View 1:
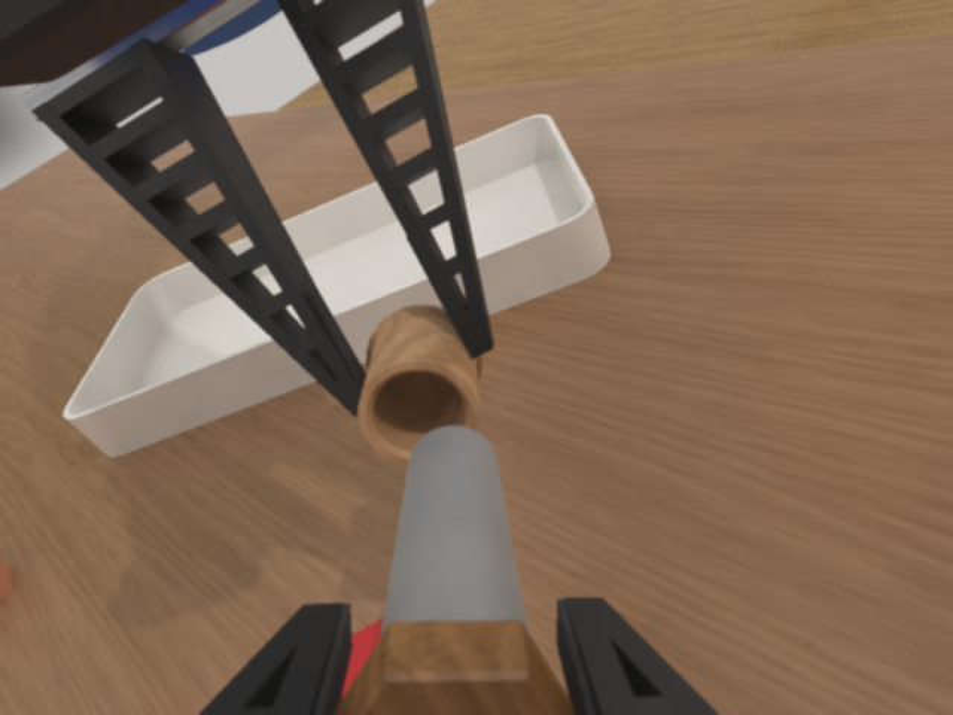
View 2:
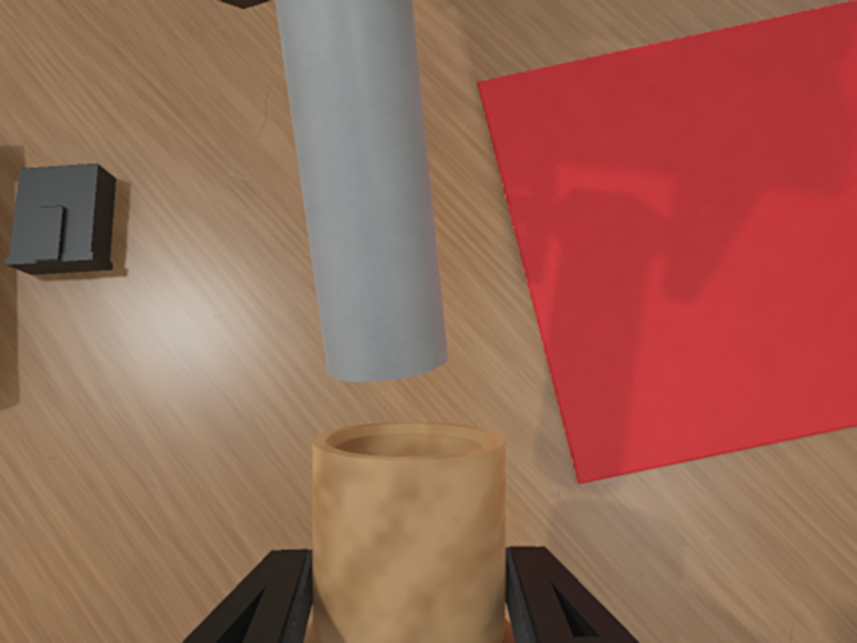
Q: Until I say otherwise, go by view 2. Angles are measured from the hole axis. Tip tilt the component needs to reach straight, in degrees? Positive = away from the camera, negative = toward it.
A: -11°
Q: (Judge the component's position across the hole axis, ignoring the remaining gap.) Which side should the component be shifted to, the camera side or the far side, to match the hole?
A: The camera side, 8.8 mm.
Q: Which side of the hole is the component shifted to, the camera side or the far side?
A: The far side, 8.8 mm.
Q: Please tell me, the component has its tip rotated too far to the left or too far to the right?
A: Too far to the right.
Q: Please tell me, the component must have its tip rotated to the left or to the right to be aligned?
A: To the left.
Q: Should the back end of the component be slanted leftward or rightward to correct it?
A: It should be slanted rightward.
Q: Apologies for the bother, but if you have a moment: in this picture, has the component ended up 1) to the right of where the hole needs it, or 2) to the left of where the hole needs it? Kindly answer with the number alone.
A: 2
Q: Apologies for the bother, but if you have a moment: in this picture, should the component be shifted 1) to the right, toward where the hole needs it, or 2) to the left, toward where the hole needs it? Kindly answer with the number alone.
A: 1
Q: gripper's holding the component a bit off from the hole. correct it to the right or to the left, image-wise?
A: to the right
